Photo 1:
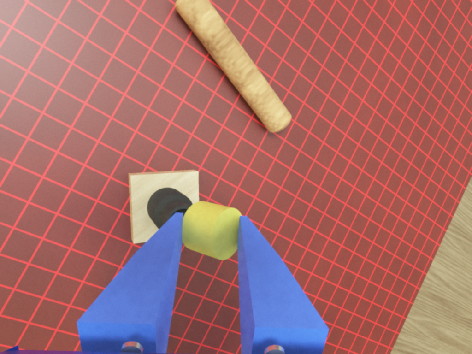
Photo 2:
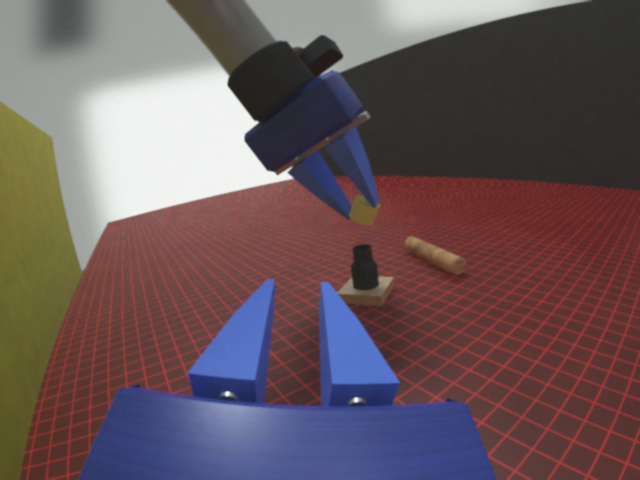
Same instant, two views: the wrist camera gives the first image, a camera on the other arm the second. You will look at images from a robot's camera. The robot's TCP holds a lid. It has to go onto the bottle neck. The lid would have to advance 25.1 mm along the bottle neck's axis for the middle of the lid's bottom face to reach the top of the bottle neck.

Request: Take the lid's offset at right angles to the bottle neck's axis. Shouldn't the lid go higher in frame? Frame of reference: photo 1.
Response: No

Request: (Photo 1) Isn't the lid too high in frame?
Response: Yes

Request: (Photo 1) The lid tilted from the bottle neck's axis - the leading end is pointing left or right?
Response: Left

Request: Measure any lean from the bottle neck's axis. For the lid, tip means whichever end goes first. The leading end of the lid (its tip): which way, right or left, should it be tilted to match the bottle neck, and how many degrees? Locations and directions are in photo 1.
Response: Right, 29°

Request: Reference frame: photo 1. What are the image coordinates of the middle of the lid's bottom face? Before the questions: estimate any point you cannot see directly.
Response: (197, 225)

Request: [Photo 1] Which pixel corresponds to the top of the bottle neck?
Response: (182, 221)

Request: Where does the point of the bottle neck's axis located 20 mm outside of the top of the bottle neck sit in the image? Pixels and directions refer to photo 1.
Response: (194, 232)

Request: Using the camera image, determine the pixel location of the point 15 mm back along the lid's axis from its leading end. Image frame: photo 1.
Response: (222, 232)

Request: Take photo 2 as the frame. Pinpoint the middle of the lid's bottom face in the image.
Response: (361, 219)

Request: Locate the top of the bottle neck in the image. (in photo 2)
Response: (361, 247)

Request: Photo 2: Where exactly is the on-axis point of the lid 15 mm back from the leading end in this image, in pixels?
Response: (366, 204)

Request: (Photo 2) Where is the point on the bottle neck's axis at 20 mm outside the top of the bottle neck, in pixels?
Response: (359, 225)

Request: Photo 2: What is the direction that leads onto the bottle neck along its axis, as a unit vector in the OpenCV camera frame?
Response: [0.14, 0.95, 0.26]

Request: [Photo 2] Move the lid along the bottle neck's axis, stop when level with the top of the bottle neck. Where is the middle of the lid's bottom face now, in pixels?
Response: (364, 245)

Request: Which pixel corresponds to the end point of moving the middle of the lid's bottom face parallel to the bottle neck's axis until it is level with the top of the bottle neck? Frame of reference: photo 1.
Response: (183, 212)
